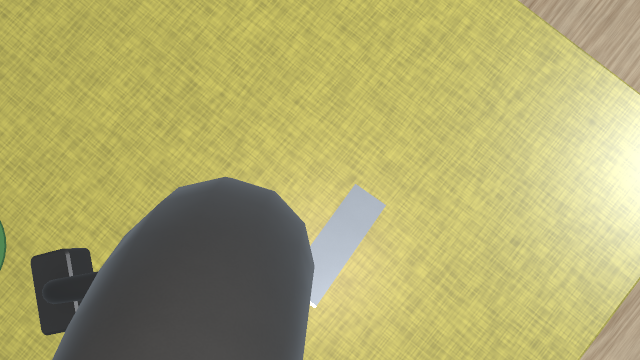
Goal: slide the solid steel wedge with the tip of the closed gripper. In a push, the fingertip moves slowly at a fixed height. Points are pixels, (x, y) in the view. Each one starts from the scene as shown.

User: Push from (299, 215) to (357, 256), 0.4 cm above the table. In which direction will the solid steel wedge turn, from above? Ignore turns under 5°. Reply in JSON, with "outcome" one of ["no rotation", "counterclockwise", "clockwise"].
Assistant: {"outcome": "clockwise"}

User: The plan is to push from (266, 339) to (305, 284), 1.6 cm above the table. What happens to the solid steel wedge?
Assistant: It slides along with almost no turn.

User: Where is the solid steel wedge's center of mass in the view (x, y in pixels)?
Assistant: (325, 258)
